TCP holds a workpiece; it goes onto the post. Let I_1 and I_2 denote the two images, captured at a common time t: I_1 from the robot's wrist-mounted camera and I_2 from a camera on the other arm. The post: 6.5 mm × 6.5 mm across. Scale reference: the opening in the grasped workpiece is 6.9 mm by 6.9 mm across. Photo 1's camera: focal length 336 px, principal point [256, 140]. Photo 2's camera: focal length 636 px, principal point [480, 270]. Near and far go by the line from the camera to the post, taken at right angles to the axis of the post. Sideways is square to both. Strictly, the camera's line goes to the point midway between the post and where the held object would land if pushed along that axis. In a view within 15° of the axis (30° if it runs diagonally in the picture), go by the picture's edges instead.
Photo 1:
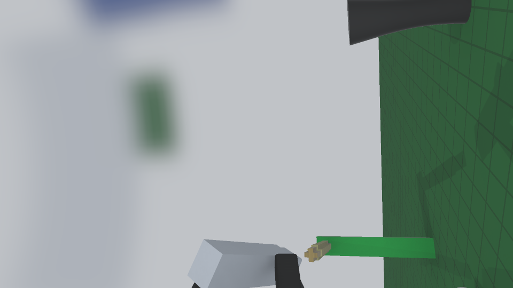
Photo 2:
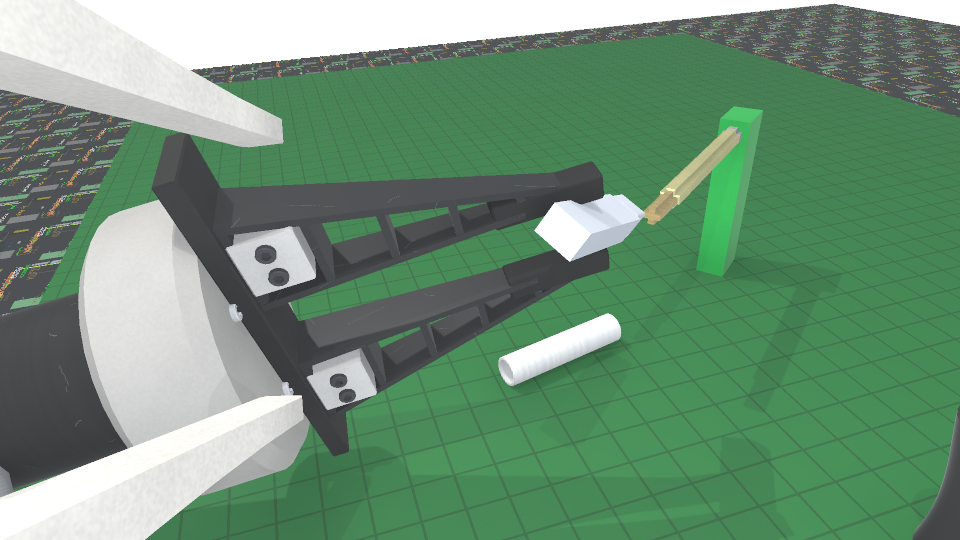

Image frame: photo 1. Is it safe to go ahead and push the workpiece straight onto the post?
No. Swing the workpiece's tail end 19.0° right and 4.0° toward the bottom of the picture, pivoting on its leading end. Twist it 27.3° counterclockwise, as seen from its tail end. Shift the workpiece 7.8 mm right and 2.6 mm toward the top of the picture. Then push it straight on.

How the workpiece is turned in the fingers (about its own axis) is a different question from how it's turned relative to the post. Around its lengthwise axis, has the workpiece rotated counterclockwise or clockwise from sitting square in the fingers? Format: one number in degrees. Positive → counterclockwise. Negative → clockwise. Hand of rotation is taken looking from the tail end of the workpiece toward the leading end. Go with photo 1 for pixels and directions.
-29.8

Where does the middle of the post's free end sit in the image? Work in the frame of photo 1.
[310, 255]

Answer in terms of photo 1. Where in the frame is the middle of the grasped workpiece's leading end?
[288, 264]

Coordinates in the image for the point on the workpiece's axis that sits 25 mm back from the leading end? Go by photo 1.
[256, 264]

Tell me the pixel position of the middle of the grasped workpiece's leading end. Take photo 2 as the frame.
[623, 215]

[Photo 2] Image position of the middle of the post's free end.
[651, 216]

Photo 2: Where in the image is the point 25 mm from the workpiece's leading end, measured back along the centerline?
[599, 222]

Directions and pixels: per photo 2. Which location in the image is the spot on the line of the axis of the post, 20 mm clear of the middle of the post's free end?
[629, 238]

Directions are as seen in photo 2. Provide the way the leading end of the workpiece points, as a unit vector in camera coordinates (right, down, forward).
[0.49, -0.15, 0.86]

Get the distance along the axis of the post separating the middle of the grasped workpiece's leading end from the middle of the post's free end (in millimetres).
19.7 mm

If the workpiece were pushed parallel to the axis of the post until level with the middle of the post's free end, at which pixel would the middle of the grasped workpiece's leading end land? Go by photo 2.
[646, 195]

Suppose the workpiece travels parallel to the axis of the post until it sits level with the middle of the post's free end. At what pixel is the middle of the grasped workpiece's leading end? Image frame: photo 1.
[295, 260]

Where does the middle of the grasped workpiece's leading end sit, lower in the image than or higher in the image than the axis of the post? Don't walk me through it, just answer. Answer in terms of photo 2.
higher

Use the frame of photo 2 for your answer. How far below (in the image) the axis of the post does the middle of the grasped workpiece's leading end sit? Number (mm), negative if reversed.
-6.7
